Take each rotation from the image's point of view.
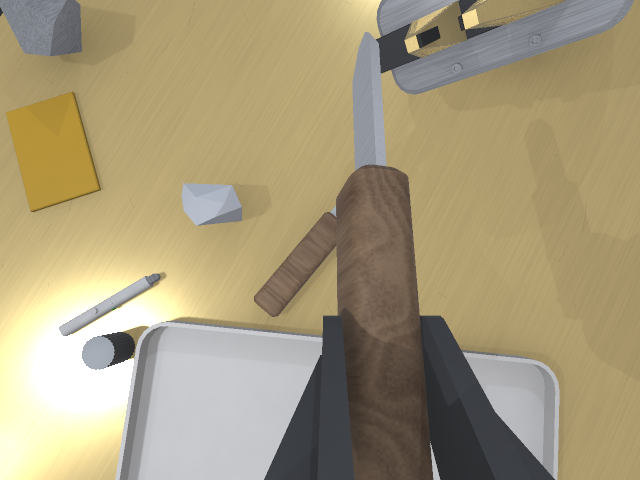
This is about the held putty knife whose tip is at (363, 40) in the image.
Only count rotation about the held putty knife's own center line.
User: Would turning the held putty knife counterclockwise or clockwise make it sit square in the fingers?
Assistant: Counterclockwise
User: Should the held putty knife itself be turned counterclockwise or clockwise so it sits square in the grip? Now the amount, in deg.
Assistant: Counterclockwise, 13°
